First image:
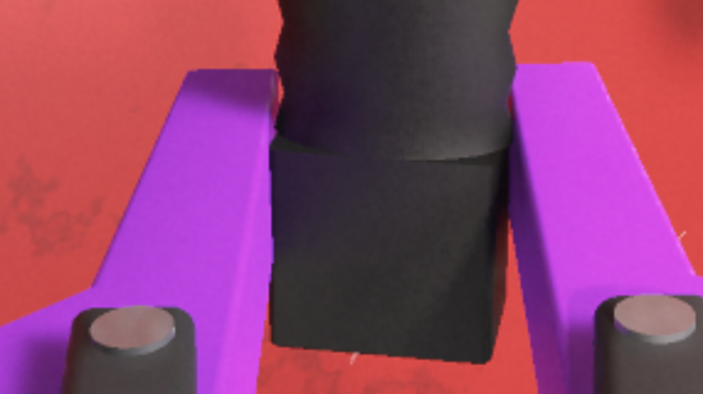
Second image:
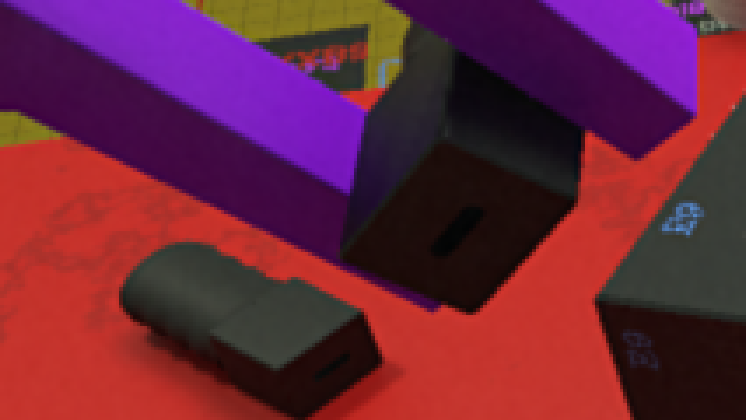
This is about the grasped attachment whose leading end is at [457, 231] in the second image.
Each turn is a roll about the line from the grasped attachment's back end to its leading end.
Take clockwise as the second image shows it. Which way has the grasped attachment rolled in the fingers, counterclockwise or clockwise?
counterclockwise
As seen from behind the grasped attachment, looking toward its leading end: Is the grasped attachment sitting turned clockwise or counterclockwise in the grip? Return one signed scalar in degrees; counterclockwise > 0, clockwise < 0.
-10
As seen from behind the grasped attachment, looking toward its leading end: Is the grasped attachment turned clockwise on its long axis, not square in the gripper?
yes
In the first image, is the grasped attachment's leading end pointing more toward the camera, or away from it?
away
